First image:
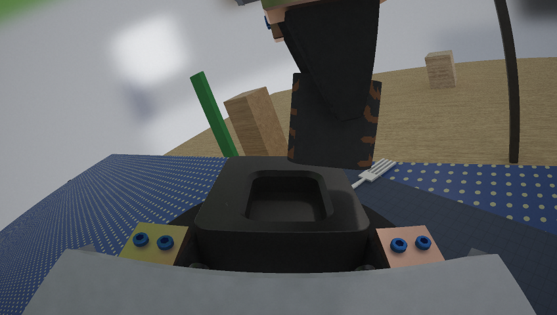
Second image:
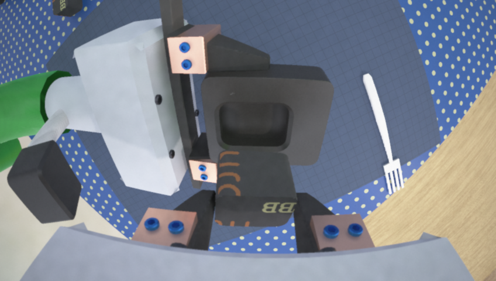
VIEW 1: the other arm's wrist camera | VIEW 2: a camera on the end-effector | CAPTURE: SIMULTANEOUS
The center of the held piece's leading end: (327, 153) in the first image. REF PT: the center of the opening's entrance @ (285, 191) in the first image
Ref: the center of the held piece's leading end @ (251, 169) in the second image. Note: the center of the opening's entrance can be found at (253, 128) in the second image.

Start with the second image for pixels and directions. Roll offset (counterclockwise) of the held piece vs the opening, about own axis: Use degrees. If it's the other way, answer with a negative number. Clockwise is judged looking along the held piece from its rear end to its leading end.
-7
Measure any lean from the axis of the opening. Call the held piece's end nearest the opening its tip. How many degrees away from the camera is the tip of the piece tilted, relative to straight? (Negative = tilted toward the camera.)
-3°
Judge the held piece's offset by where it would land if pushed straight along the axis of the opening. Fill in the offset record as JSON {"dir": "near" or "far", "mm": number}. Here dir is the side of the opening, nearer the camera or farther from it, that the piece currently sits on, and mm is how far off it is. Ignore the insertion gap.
{"dir": "far", "mm": 14}
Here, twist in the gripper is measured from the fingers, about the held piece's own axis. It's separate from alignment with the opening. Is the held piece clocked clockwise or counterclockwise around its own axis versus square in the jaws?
Clockwise
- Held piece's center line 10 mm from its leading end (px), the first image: (331, 123)
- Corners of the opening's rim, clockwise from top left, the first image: (253, 171), (316, 172), (329, 217), (242, 216)
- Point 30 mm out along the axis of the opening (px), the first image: (287, 105)
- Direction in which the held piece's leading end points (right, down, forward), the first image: [-0.06, 0.96, 0.26]
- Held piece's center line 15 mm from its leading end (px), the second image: (253, 194)
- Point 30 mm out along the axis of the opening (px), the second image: (252, 173)
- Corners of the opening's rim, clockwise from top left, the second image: (217, 105), (290, 106), (285, 149), (221, 147)
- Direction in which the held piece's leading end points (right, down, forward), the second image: [-0.04, -0.67, 0.74]
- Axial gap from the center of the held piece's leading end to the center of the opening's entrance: 15 mm
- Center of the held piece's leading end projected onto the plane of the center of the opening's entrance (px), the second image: (252, 149)
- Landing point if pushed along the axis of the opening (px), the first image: (324, 192)
